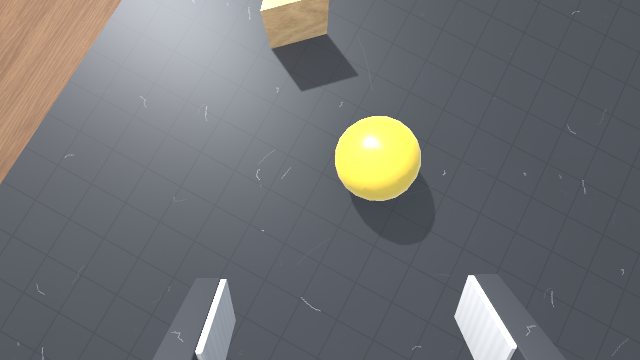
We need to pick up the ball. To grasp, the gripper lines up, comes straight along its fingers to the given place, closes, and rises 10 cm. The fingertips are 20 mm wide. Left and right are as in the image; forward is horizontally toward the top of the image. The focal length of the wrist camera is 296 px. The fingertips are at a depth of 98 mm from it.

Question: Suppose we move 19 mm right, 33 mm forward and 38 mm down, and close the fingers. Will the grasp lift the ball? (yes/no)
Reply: no
